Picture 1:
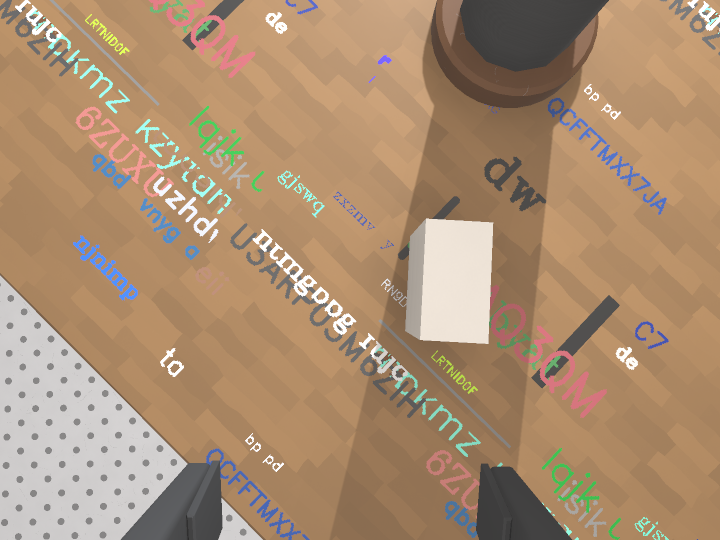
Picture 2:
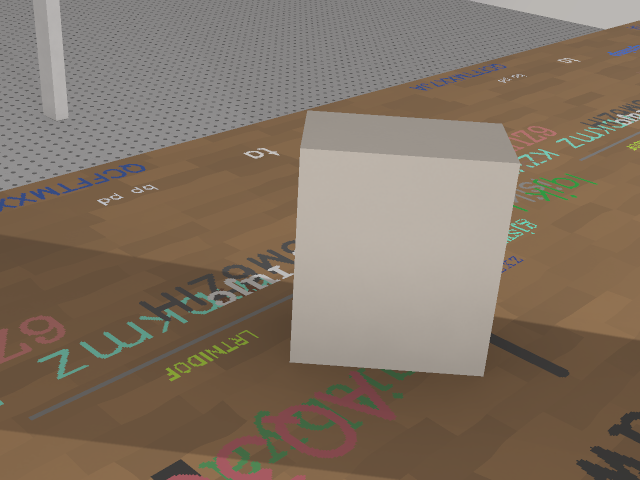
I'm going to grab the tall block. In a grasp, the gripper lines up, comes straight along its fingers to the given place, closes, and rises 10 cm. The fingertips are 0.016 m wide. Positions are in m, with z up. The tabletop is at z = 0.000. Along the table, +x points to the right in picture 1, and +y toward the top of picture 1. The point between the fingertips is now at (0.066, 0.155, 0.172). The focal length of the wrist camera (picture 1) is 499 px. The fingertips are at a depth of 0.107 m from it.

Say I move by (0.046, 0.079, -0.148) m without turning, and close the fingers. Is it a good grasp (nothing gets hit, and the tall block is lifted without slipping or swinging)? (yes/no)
yes
